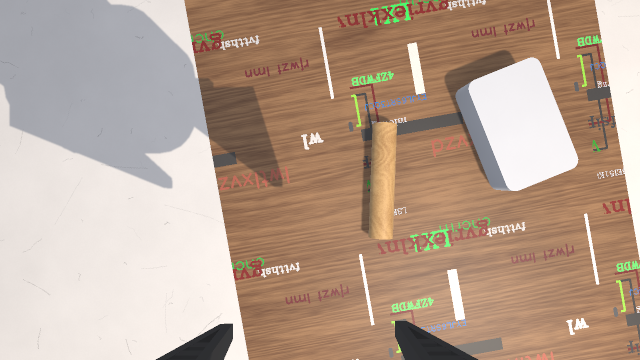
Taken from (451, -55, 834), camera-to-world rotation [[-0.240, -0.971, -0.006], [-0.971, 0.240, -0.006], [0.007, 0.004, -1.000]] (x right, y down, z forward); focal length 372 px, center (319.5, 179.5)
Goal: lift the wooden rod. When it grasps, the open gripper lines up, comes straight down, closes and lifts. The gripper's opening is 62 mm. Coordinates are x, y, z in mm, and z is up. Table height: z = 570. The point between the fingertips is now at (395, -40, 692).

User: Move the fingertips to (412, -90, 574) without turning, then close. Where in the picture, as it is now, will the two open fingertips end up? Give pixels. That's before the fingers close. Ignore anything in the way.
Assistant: (335, 220) and (423, 219)

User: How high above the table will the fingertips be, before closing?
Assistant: 4 mm

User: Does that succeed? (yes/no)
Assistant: yes
